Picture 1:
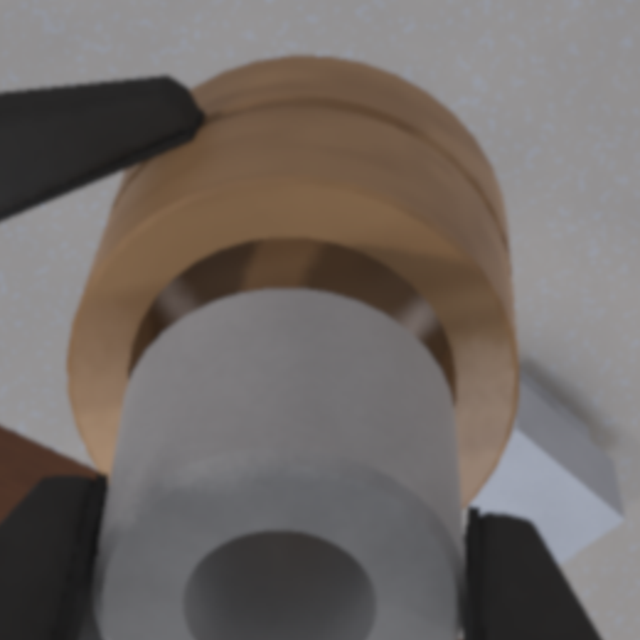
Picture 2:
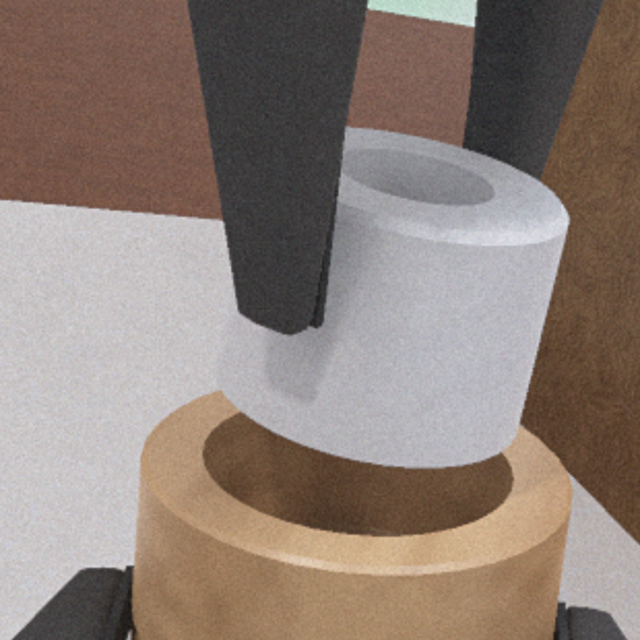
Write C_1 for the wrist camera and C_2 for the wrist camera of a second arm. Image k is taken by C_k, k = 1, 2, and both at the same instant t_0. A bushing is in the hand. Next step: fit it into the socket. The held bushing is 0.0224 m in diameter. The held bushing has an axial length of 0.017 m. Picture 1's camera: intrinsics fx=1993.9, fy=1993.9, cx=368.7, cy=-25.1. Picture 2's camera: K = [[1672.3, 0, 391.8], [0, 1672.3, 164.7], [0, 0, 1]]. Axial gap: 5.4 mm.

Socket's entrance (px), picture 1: [292, 384]
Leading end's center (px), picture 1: [288, 428]
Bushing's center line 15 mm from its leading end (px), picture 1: [280, 585]
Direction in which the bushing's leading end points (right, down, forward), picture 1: [-0.01, -0.43, 0.90]
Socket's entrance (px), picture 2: [358, 460]
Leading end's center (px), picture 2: [367, 392]
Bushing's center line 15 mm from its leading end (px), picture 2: [409, 199]
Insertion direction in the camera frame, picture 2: [-0.10, 0.96, 0.26]
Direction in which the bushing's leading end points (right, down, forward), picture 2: [-0.20, 0.94, 0.28]
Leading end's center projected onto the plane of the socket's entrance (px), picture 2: [360, 460]
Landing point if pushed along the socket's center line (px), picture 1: [293, 385]
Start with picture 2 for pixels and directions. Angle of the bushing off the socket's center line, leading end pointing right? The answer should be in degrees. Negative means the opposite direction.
-6
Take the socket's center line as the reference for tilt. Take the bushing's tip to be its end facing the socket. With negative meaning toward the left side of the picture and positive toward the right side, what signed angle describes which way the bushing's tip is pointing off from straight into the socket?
-6°
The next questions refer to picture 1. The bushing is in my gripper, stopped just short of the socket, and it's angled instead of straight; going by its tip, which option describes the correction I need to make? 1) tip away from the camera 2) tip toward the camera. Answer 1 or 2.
1
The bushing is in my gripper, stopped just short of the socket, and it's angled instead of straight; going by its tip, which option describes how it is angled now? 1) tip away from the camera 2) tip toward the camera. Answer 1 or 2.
2
